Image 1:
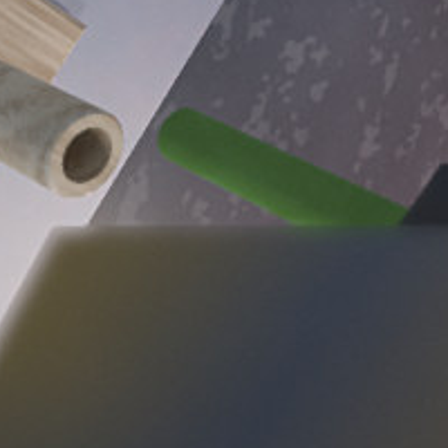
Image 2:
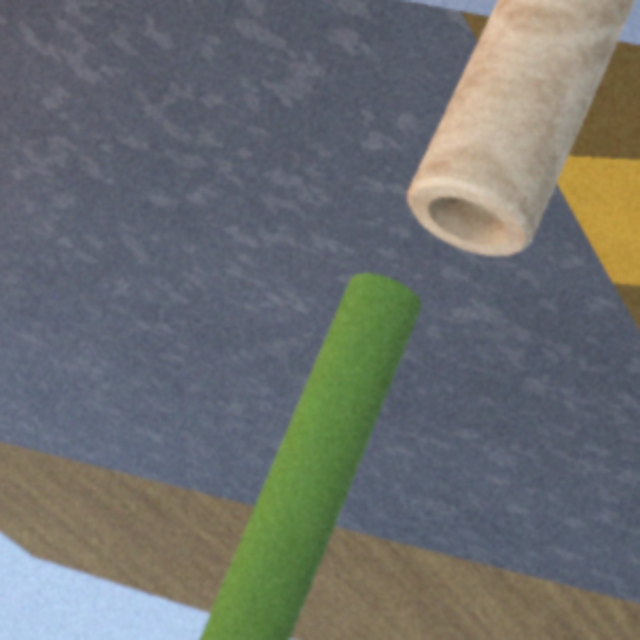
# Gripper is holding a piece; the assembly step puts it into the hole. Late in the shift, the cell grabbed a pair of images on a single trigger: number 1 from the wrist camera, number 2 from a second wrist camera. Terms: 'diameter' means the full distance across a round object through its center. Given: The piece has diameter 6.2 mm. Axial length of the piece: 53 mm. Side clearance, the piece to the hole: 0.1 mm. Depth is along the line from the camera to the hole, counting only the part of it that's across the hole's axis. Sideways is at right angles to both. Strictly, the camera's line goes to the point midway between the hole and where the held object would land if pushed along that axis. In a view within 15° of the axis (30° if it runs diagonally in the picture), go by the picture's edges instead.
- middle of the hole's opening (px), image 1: (87, 155)
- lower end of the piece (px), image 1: (180, 134)
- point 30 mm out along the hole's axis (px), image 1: (274, 253)
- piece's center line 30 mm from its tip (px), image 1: (366, 224)
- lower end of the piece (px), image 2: (385, 294)
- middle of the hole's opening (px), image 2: (467, 221)
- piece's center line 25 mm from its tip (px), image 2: (272, 570)
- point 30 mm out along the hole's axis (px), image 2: (311, 566)
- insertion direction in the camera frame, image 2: [0.43, -0.84, 0.34]
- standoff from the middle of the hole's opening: 5 mm
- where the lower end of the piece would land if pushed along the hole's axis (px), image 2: (407, 247)
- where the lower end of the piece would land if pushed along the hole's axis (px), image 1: (154, 121)
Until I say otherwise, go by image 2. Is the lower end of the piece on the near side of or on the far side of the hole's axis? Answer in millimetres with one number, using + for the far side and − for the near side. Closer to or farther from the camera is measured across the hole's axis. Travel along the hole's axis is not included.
8
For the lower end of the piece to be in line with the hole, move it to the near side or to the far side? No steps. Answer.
near side
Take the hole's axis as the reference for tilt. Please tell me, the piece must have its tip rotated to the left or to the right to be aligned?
To the right.
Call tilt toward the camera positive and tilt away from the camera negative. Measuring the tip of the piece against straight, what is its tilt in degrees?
-2°
